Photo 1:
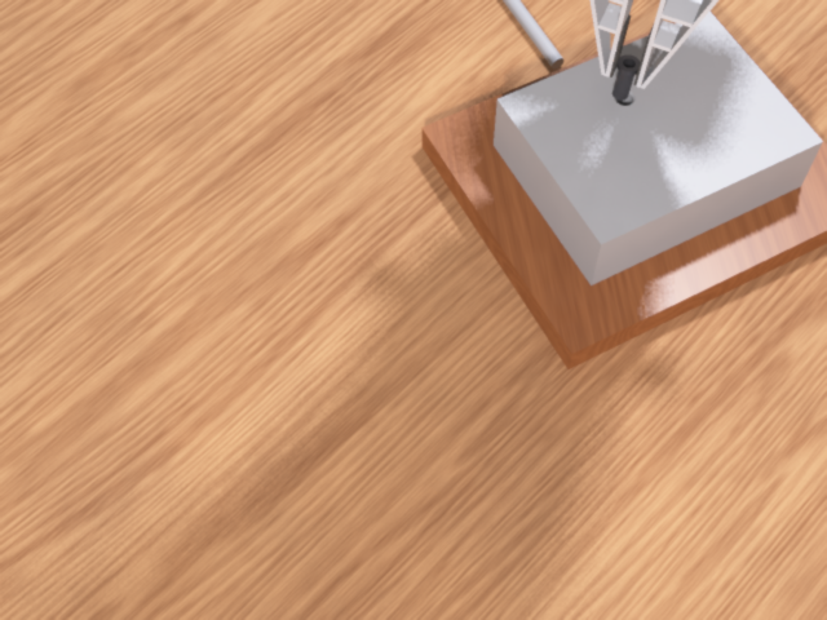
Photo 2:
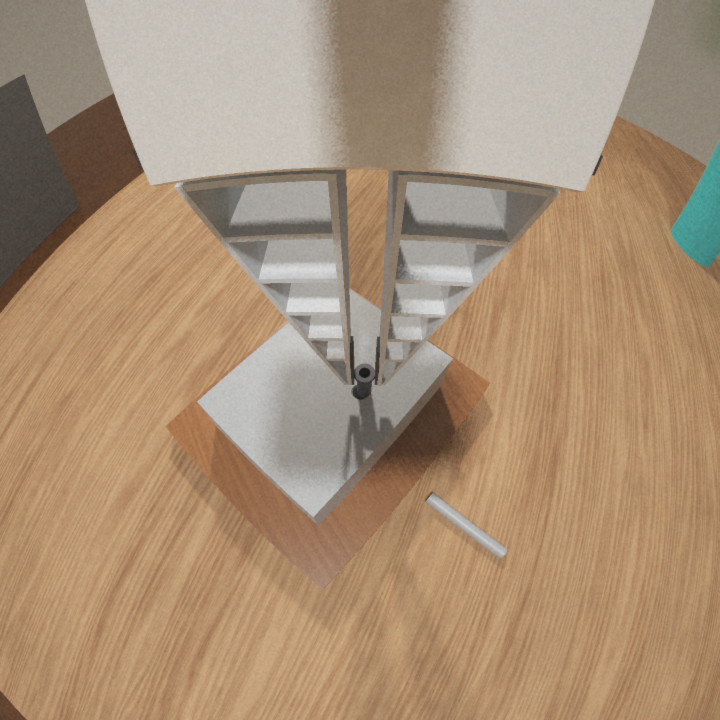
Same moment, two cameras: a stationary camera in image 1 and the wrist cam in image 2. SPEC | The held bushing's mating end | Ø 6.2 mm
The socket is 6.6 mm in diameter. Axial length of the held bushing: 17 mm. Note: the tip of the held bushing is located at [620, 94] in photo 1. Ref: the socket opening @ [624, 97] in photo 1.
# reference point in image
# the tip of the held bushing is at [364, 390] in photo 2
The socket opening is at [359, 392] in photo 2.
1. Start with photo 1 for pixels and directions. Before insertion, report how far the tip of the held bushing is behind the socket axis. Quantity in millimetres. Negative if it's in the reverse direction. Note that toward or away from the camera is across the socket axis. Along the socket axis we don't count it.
0
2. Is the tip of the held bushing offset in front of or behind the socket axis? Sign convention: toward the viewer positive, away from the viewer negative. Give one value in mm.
0
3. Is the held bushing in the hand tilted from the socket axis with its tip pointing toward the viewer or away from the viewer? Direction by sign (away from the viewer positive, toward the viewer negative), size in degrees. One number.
-2
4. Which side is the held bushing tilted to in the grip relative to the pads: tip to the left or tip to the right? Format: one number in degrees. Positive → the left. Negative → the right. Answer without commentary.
0
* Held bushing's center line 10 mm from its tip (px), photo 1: [625, 75]
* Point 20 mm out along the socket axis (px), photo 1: [632, 61]
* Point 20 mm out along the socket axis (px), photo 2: [361, 368]
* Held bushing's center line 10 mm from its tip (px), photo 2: [364, 380]
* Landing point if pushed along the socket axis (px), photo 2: [364, 392]
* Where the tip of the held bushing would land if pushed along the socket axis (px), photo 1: [619, 96]
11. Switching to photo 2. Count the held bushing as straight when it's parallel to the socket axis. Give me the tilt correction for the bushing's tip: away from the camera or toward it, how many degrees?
Toward the camera, 3°
